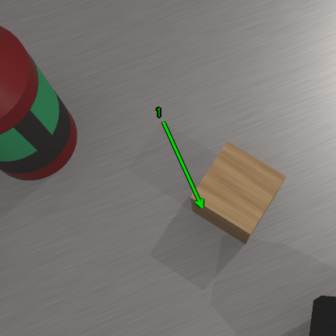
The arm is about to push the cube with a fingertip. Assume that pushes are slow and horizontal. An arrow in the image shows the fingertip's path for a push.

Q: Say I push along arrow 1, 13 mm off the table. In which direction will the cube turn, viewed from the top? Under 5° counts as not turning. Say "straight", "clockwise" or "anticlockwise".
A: anticlockwise
